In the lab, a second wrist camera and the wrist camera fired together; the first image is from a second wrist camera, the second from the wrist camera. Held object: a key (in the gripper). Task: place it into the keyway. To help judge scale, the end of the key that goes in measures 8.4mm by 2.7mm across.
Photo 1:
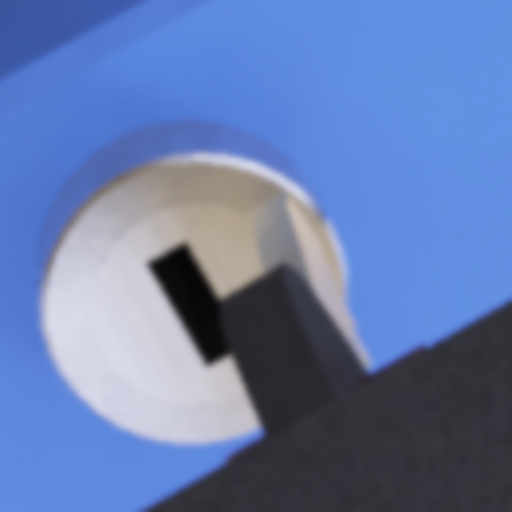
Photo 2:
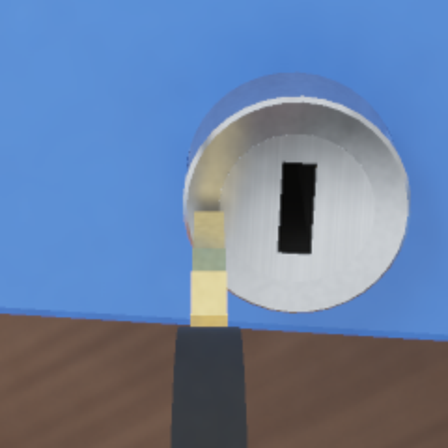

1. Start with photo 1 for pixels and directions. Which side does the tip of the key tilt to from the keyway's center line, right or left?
right
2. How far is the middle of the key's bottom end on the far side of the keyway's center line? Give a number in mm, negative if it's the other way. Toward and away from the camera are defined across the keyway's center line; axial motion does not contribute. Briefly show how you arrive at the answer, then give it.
Photo 1: tip at x=293, y=238, keyway at x=196, y=304
Photo 2: tip at x=209, y=224, keyway at x=296, y=208
Let g be the gap along the axis, d the offset away from photo 1's camera, and s the offset to the right in photo 1
s ≈ 7.7 mm
In photo 1 it looks -2.5 mm out along the axis: 0.4 g + 0.91 d - 0.06 s = -2.5
In photo 2 it looks 0.5 mm out along the axis: 0.43 g - 0.85 d - 0.32 s = 0.5
Solving: g = 1.3 mm, d = -2.8 mm
Answer: -2.8
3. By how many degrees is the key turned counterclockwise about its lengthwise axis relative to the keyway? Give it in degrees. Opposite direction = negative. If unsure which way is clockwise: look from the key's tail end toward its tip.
3
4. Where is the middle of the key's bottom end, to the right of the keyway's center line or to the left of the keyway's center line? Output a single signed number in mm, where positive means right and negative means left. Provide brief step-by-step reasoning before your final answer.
Tip at x=293, y=238, keyway at x=196, y=304
Gap along the axis ≈ 1.4 mm
Pushed straight in, it lands at x=290, y=231
Its miss has a component of 113.1 px right
Scale that way ≈ 14.67 px/mm
Offset = 113.1 / 14.67 = 7.7 mm
Answer: 7.7
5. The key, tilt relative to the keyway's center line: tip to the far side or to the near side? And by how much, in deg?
far side, 2°
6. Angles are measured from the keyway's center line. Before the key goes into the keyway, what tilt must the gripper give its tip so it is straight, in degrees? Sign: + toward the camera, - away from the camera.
+2°
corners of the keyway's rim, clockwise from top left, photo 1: x=144, y=262, x=186, y=240, x=247, y=346, x=206, y=368
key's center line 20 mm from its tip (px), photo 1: x=330, y=357
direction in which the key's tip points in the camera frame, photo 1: [0.00, -0.18, 0.98]
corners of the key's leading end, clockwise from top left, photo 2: x=194, y=211, x=223, y=211, x=223, y=237, x=194, y=237
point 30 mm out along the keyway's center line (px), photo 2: x=327, y=424
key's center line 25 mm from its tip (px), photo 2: x=209, y=416
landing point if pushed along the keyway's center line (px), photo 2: x=209, y=217
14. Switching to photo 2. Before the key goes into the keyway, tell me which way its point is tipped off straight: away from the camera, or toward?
Toward
